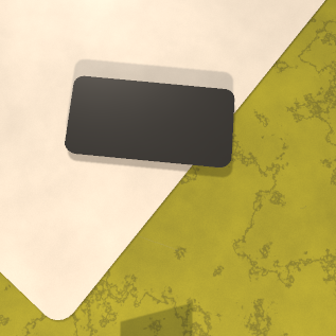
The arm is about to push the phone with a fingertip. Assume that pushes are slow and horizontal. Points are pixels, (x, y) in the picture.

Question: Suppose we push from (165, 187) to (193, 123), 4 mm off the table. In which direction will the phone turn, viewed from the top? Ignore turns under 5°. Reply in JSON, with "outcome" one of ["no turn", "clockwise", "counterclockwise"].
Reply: {"outcome": "counterclockwise"}
